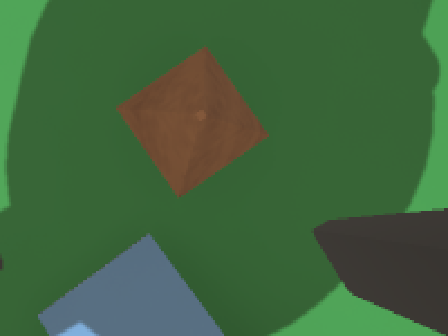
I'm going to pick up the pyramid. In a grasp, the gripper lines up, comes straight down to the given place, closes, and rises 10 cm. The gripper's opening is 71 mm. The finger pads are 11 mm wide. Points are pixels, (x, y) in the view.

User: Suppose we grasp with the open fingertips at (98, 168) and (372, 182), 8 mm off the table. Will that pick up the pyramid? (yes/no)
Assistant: no
